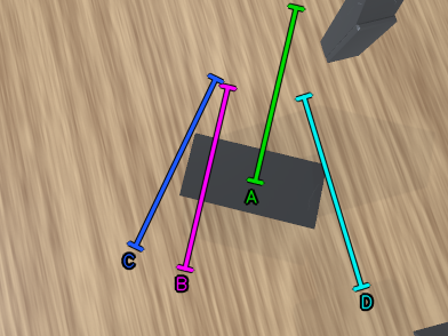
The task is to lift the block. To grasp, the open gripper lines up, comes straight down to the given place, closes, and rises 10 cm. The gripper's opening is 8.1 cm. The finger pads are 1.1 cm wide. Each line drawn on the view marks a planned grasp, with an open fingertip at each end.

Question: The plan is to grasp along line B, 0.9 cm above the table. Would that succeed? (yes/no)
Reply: yes
